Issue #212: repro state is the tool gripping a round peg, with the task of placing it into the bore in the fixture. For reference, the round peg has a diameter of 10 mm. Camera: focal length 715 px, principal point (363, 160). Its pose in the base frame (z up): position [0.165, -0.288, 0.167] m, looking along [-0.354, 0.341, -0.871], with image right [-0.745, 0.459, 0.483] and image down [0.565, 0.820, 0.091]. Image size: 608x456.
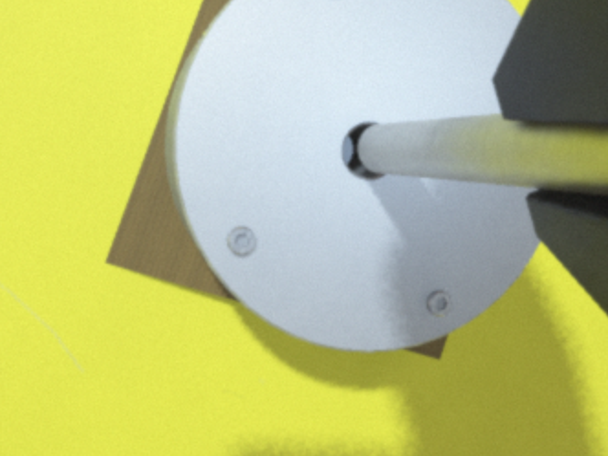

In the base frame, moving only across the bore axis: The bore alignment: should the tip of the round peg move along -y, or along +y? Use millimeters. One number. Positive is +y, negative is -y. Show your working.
Move down in the image ≈ 0.6 mm, along [0.59, 0.81, 0.06]
Move farther from the camera ≈ -0.9 mm, along [-0.80, 0.57, 0.19]
y: 0.6 × 0.81 + -0.9 × 0.57 = 0.0 mm
Final answer: 0.0

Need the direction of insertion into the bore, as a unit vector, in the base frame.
[-0.12, 0.16, -0.98]

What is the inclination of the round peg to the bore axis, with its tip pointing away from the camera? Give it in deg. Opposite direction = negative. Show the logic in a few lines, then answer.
Tip at (379, 148)
50 mm back along its center line: (509, 149)
If it were straight, that would be at (502, 152)
The difference has a component of 7.4 px farther from the camera
At about 6.49 px/mm, that's 7.4 / 6.49 = 1.1 mm
Its tail end leans asin(1.1 / 50) = 1° that way, so its tip points closer to the camera
Final answer: -1

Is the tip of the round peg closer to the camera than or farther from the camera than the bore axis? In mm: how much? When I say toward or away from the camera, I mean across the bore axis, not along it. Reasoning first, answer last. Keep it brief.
Tip at (379, 148), bore at (369, 150)
Gap along the axis ≈ 3.4 mm
Pushed straight in, it lands at (373, 148)
Its miss has a component of 4.2 px farther from the camera
Scale that way ≈ 4.57 px/mm
Offset = 4.2 / 4.57 = 0.9 mm
Final answer: farther, 0.9 mm

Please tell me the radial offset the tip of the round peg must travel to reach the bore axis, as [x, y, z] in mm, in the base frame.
[1.1, -0.1, -0.1]

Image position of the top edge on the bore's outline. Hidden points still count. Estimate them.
(370, 124)

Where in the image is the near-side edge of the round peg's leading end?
(362, 147)

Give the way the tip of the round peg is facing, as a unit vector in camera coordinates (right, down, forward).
[-0.34, -0.02, 0.94]
